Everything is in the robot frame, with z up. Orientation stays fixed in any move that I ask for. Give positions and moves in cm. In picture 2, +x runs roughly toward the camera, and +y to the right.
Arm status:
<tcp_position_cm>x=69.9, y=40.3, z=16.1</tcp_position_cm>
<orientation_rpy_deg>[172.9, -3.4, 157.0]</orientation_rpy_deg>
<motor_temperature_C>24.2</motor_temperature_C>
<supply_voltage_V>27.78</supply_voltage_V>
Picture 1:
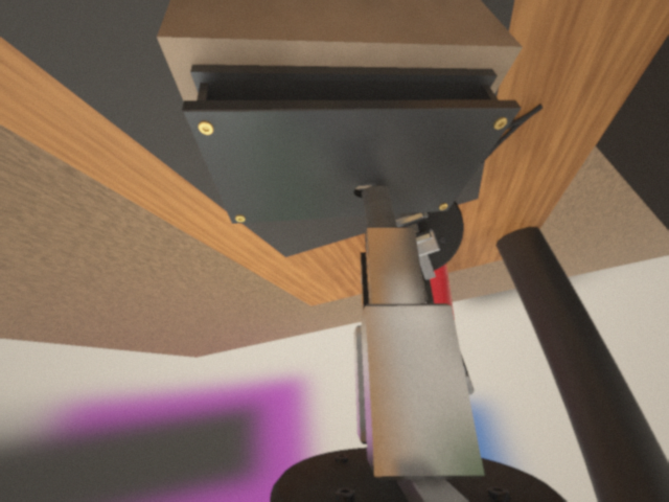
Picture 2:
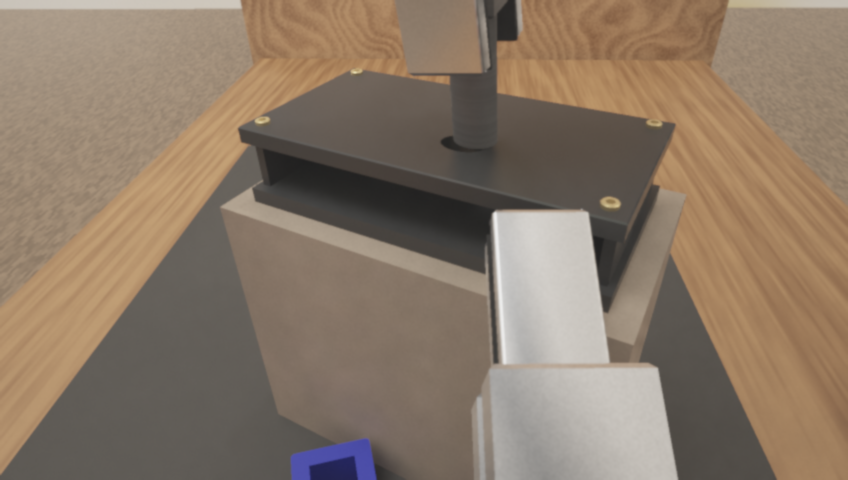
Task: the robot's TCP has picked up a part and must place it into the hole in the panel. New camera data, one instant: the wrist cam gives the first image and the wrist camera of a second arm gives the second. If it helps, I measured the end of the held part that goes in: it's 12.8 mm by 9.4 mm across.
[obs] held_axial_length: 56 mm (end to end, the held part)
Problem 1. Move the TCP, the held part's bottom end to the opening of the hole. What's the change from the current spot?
x=0.0, y=-0.3, z=-0.1
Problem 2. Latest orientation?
[172.9, -3.4, 157.0]
